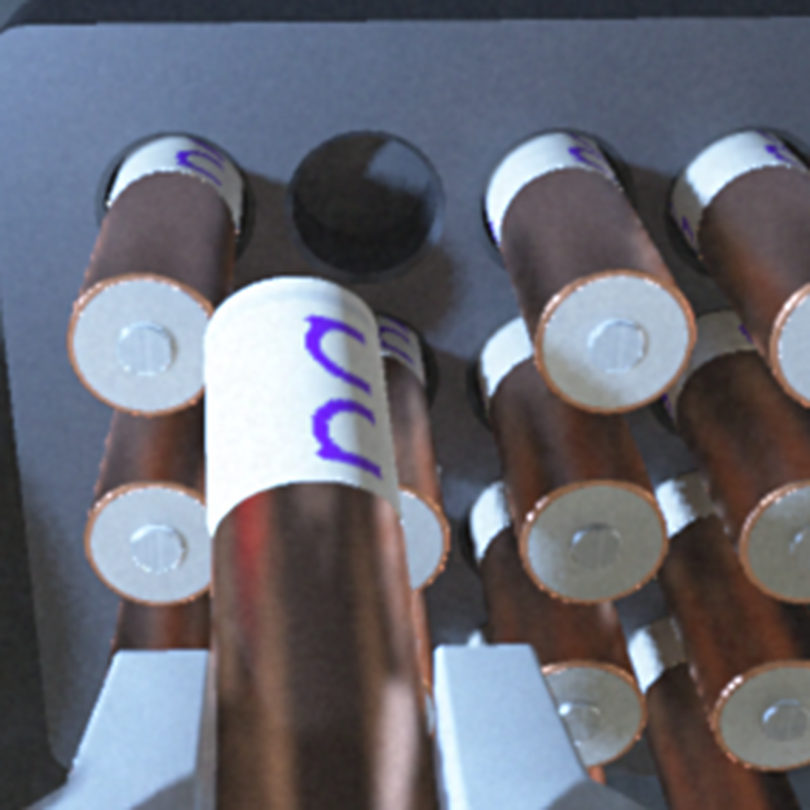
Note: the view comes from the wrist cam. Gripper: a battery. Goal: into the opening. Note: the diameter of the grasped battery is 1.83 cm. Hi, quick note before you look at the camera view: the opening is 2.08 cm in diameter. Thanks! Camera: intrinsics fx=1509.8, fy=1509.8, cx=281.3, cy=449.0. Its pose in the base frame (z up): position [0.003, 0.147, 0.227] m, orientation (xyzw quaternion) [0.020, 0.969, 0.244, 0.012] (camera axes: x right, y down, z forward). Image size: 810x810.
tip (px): (292, 340)
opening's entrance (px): (364, 209)
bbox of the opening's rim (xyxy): [292, 138, 437, 276]
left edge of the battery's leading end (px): (206, 347)
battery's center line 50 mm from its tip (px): (323, 751)
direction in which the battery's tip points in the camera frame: [-0.05, -0.74, 0.67]
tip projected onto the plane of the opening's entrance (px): (294, 167)
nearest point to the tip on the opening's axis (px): (384, 392)
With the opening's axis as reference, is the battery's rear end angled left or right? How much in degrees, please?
right, 2 degrees
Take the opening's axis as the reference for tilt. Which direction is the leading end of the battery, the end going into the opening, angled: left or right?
left
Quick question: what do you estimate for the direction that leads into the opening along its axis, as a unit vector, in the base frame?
[0.00, 0.00, -1.00]
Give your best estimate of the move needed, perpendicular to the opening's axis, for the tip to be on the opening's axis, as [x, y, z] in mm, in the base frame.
[-9.7, 6.5, 0.0]
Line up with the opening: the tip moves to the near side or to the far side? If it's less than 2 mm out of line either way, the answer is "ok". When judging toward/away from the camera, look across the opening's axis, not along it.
far side
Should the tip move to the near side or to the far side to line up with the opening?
far side
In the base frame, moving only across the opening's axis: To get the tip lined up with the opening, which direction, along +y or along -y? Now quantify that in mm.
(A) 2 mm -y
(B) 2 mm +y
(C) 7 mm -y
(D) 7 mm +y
D
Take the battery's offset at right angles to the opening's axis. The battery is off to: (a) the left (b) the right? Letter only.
a
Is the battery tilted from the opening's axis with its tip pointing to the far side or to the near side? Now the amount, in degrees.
near side, 19 degrees
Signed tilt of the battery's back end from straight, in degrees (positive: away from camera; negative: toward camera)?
+19°
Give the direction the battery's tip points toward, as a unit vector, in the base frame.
[0.04, -0.33, -0.94]
